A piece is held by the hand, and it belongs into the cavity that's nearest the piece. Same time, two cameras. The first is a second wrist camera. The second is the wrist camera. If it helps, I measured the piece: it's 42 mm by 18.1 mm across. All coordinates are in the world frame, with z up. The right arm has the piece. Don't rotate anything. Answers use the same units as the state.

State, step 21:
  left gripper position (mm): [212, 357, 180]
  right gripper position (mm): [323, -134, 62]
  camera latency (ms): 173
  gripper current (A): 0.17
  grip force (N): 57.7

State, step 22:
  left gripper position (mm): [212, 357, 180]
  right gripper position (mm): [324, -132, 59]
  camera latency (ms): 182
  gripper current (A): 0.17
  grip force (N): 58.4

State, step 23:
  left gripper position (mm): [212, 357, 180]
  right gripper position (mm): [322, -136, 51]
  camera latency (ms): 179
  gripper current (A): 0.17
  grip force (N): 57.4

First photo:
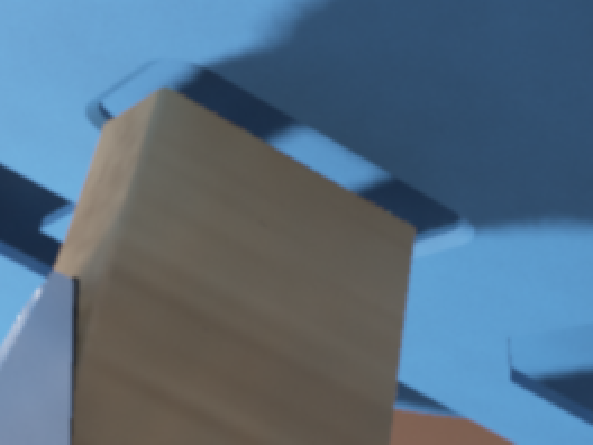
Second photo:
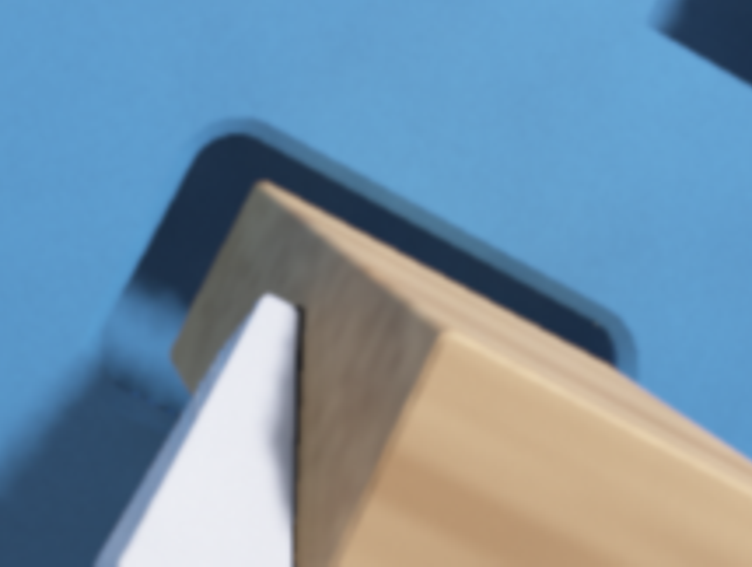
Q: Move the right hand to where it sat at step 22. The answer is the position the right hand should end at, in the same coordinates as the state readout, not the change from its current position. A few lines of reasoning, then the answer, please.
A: Now at [322, -136, 51]
Move by [2, 4, 8]
x: 322 + 2 = 324
y: -136 + 4 = -132
z: 51 + 8 = 59
So: [324, -132, 59]
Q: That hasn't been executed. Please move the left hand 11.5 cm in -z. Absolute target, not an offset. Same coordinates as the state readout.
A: [212, 357, 65]
